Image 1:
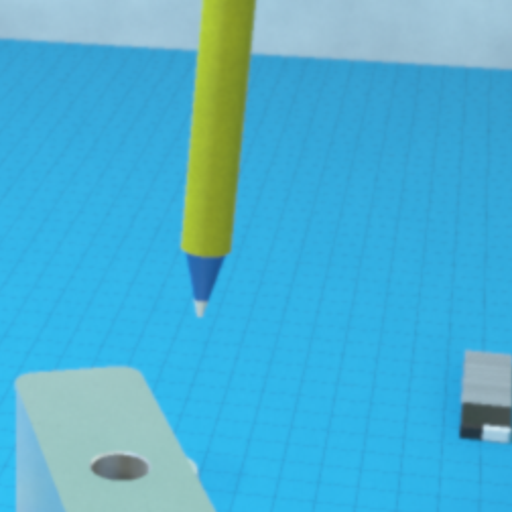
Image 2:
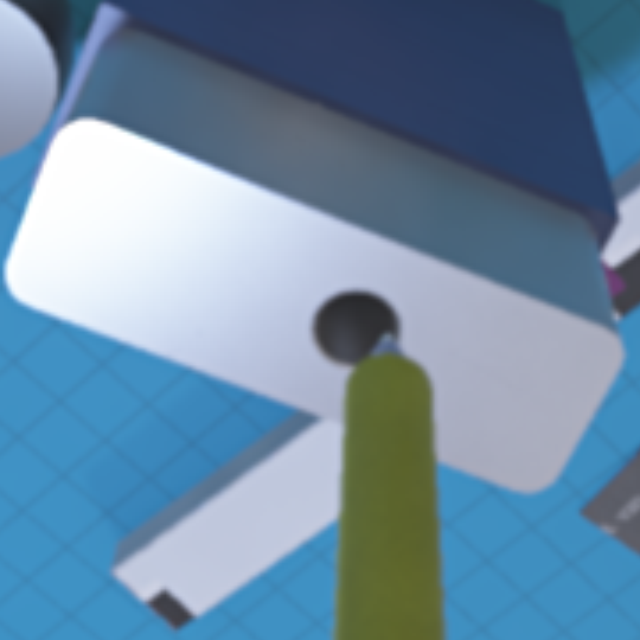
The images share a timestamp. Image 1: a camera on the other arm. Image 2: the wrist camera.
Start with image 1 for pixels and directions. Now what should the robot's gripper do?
Tilt the grasped pen's tail end 2° left, pivoting on its leading end. Shift the grasped pen 12.7 mm left and 5.3 mm toward the camera. Then push it straight in.
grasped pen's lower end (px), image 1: (199, 315)
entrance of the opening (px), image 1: (120, 465)
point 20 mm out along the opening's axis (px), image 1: (123, 362)
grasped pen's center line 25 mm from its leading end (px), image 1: (213, 175)
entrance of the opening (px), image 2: (356, 330)
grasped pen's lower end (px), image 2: (388, 338)
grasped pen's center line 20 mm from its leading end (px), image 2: (388, 431)
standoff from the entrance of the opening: 26.9 mm
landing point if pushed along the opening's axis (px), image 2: (388, 228)
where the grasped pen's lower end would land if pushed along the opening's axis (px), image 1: (193, 454)

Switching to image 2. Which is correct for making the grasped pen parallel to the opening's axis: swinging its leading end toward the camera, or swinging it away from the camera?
toward

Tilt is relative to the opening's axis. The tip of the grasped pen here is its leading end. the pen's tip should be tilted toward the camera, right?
yes

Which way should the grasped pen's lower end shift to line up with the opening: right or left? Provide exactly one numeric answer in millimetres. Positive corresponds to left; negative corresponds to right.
3.5

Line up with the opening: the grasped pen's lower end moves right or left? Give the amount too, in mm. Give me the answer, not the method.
left, 3.5 mm
